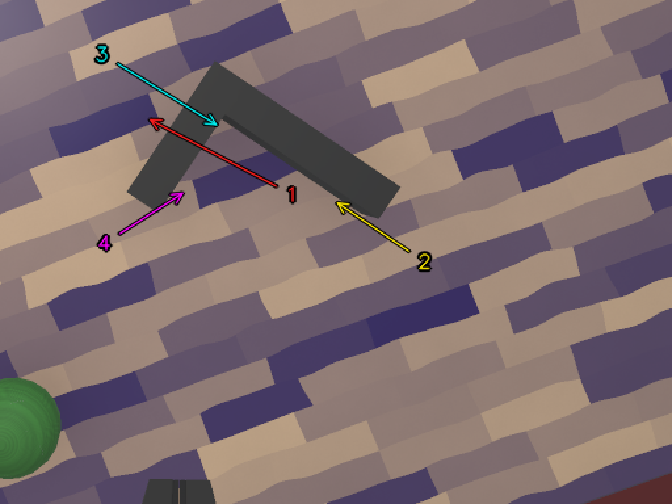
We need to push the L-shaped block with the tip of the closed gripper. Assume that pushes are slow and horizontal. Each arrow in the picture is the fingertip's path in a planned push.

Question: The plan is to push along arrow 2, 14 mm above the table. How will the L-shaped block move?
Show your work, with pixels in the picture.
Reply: The push goes from [409, 251] to [337, 202].
In the picture, it goes mostly left.
The center of mass is at [251, 145].
The push's line passes through the center of mass.
Pushing left, through the center of mass, slides it with almost no turn.
Answer: It slides along with almost no turn.
